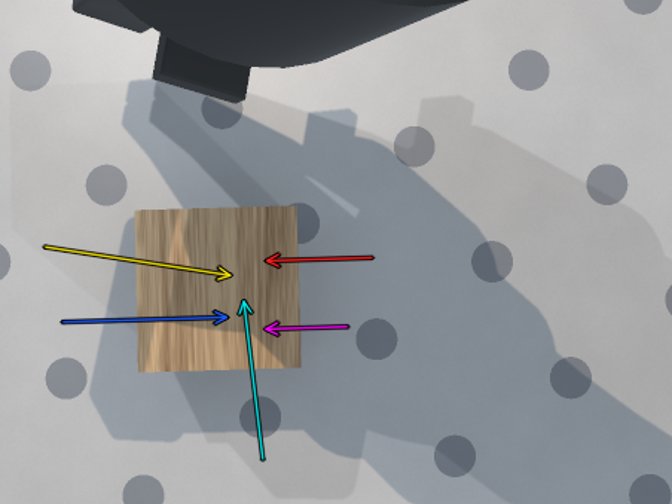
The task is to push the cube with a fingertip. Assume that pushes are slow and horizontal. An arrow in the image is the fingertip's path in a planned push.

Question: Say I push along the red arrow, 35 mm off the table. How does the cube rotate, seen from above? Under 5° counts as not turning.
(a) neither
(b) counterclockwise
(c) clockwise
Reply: b

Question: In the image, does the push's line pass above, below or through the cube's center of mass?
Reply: Above it

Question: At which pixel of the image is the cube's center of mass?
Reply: (225, 289)

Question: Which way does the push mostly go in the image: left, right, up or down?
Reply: left

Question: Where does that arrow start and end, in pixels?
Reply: From (372, 257) to (266, 260)
